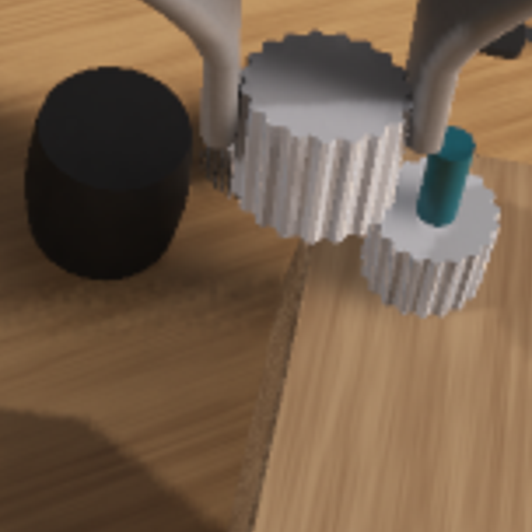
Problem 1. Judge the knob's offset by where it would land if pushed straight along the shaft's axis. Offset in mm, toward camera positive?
27 mm

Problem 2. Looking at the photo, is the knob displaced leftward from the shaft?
Yes

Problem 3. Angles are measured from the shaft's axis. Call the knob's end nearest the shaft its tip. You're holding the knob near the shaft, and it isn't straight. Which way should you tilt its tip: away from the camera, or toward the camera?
away

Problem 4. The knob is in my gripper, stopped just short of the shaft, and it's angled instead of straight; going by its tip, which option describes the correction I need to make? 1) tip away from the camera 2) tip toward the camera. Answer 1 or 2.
1
